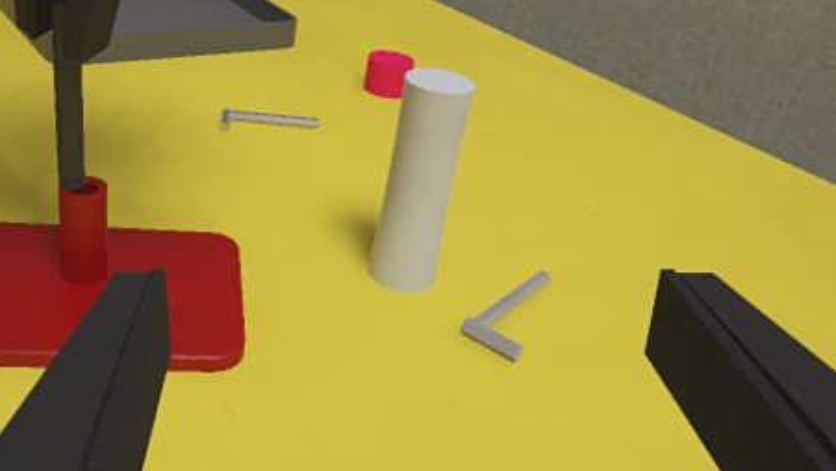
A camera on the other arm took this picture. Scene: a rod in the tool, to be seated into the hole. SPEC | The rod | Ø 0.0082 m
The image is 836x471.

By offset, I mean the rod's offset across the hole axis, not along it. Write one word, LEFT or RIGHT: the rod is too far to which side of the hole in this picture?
LEFT
